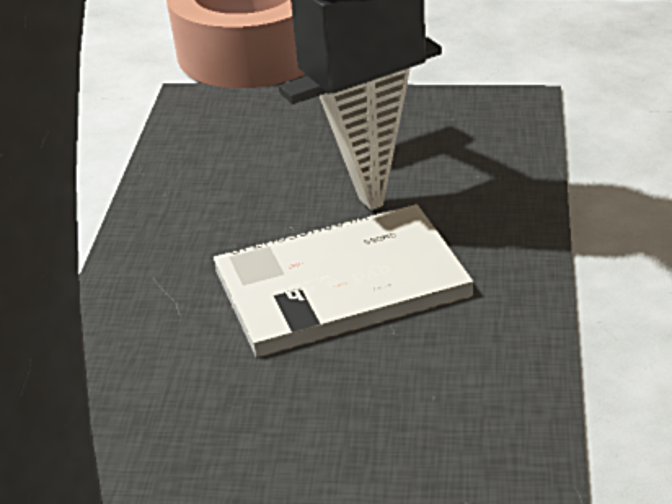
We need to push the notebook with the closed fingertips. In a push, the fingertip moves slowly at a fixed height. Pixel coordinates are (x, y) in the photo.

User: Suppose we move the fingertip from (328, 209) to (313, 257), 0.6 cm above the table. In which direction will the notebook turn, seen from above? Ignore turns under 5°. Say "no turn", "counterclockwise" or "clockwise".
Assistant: counterclockwise
